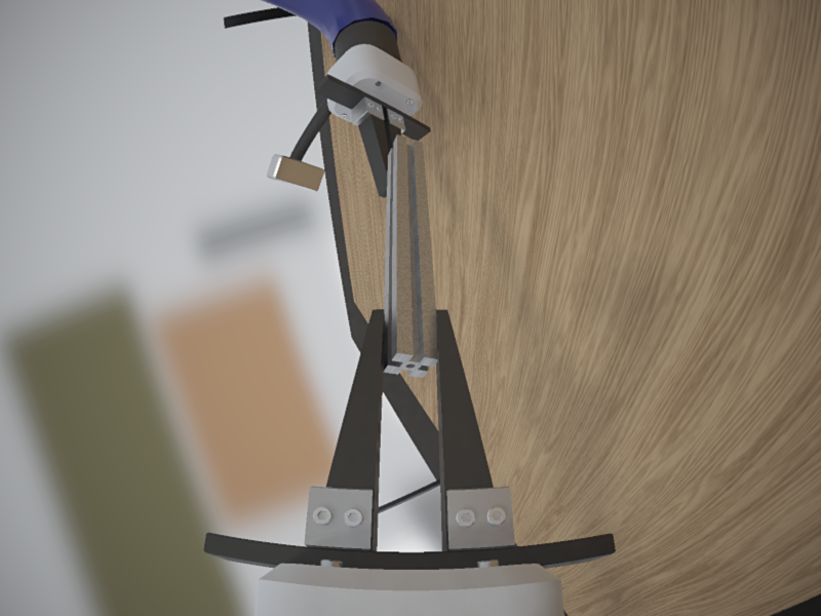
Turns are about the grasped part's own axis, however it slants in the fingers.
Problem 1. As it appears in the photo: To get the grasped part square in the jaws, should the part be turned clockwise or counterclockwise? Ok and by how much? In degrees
21° counterclockwise
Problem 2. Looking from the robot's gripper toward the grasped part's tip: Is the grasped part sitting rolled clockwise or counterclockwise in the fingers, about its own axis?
clockwise
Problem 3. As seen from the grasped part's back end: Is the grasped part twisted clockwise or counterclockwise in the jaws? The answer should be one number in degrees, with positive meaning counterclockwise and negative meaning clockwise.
-21
